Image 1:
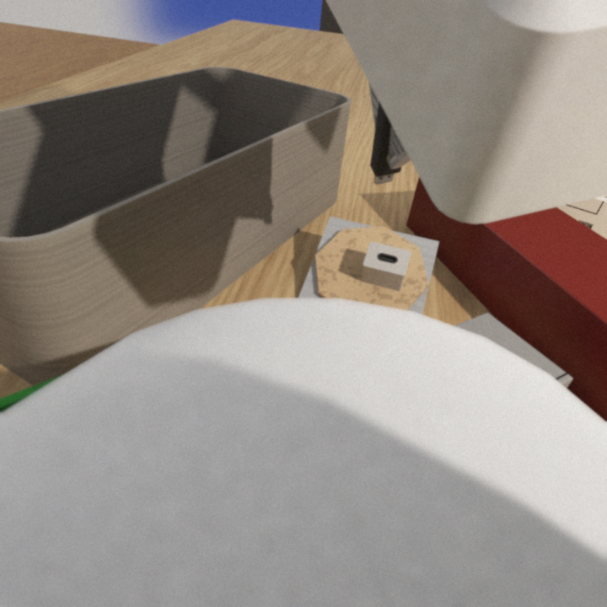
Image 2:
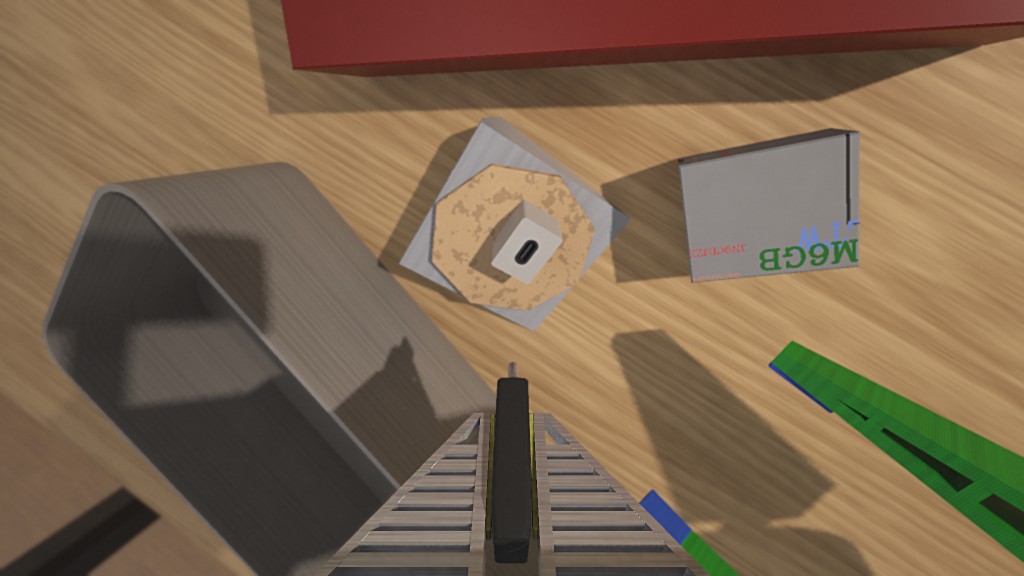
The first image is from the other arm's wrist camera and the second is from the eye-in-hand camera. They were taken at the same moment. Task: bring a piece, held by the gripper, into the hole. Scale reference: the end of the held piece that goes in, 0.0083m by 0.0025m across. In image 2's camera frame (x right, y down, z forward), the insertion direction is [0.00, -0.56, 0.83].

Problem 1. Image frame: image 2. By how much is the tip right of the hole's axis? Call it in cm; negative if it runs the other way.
-0.48
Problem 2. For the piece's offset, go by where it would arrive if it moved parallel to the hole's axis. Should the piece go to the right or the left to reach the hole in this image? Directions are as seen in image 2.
The right
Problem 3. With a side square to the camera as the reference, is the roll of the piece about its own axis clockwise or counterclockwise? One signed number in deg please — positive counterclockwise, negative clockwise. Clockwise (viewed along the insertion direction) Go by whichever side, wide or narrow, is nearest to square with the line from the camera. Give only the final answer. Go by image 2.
0
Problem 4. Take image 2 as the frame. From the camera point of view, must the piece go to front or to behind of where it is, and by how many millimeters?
To front, 7.1 mm
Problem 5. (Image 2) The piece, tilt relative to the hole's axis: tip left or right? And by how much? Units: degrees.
0 degrees
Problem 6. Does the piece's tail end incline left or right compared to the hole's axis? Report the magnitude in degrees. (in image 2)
0 degrees
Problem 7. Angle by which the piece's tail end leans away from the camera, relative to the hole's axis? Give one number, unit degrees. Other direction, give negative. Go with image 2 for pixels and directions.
-1
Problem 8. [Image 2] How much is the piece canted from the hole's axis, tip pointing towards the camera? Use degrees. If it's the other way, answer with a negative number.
-1
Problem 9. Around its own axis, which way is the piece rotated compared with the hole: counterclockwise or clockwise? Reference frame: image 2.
counterclockwise
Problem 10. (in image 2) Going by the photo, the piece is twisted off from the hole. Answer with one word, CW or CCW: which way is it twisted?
CCW
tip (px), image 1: x=383, y=181
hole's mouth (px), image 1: x=387, y=258
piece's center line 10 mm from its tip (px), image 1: x=386, y=163
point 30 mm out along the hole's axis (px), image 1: x=395, y=219
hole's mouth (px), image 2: x=526, y=252
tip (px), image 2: x=512, y=373
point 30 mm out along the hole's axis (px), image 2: x=528, y=303
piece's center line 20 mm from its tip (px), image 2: x=512, y=435
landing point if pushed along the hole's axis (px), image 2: x=513, y=269
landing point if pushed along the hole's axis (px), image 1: x=371, y=254
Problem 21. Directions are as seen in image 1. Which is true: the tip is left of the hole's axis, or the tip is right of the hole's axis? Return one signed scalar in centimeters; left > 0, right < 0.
0.85
